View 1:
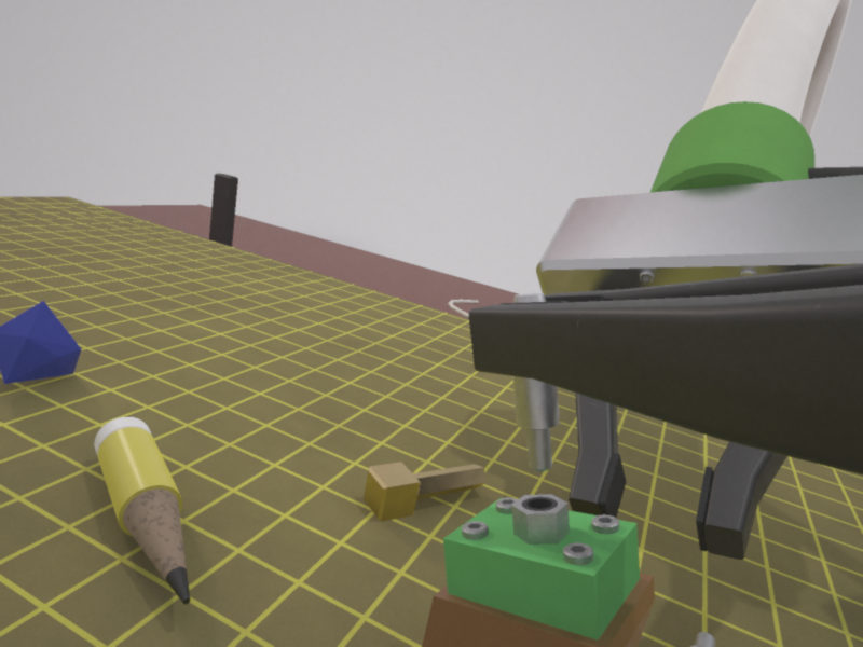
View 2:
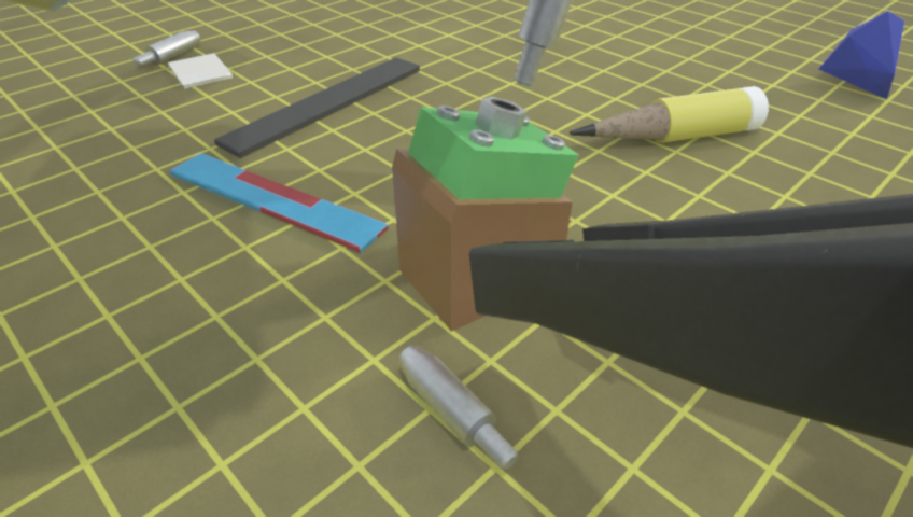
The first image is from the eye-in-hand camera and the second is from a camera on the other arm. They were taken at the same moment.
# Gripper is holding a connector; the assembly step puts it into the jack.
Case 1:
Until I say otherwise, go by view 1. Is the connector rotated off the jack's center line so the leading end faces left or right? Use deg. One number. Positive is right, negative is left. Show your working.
Leading end at (540, 468)
30 mm back along its center line: (532, 342)
If it were straight, that would be at (532, 342)
The difference has a component of 0.3 px right
At about 4.39 px/mm, that's 0.3 / 4.39 = 0.1 mm
Its back end leans asin(0.1 / 30) = 0° that way
Final answer: 0
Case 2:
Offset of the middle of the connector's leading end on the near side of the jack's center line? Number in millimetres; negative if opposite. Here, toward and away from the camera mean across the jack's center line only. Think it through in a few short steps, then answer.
View 1: leading end at (540, 468), jack at (539, 503)
View 2: leading end at (523, 83), jack at (505, 105)
Let g be the gap along the axis, d the offset away from view 1's camera, and s the offset to the right in view 1
s ≈ 0.9 mm
In view 1 it looks 7.9 mm out along the axis: 0.92 g + 0.38 d = 7.9
In view 2 it looks 2.6 mm across the axis (right is positive): 0.94 d - 0.34 s = 2.6
Solving: g = 7.3 mm, d = 3.1 mm
Final answer: -3.1
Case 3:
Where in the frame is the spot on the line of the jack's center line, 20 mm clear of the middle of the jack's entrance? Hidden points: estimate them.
(533, 419)
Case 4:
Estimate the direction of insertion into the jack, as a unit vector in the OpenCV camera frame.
[0.08, 0.99, 0.09]
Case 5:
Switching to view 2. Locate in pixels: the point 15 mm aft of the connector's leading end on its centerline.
(542, 24)
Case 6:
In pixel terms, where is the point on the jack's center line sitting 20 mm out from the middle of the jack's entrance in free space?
(530, 30)
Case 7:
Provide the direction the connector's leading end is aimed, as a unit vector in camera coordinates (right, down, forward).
[-0.27, 0.84, 0.47]
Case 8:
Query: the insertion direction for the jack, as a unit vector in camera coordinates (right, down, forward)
[-0.28, 0.83, 0.47]
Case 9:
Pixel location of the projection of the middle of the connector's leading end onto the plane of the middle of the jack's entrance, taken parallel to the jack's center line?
(513, 110)
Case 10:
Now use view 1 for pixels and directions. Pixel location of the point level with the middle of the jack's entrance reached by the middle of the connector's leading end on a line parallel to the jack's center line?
(543, 498)
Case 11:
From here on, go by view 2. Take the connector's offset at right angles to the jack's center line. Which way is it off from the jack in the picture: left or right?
Right
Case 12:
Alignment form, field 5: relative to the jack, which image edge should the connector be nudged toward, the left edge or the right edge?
Left edge
